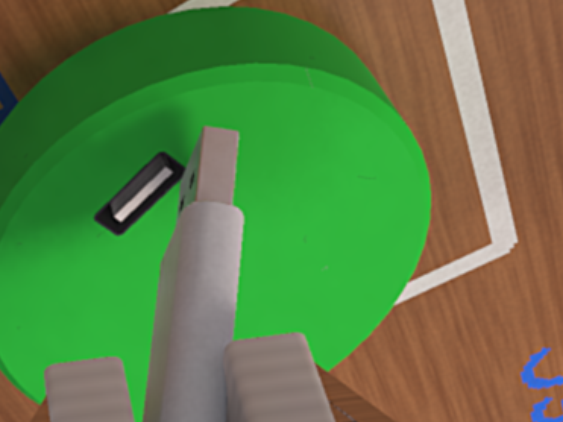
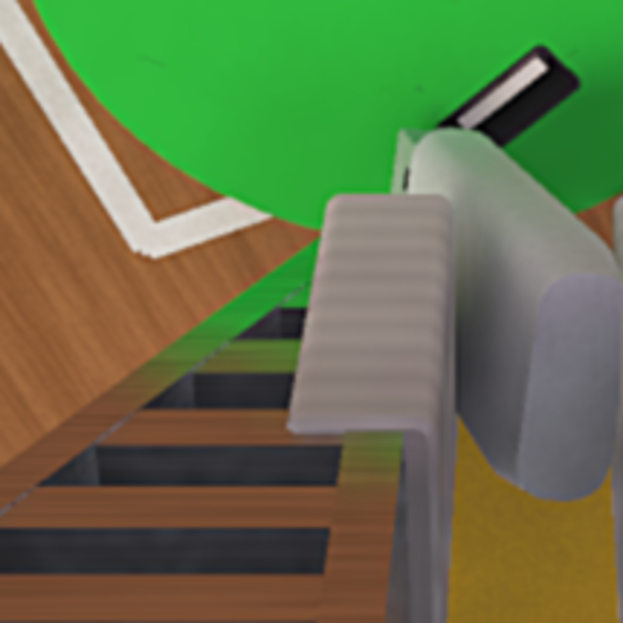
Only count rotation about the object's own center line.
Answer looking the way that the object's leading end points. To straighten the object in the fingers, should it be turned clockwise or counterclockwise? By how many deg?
8° counterclockwise
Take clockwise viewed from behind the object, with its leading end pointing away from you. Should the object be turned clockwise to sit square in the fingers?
No
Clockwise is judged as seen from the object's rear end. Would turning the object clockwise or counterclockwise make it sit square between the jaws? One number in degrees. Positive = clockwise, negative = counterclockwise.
-8
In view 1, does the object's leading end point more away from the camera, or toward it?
Away
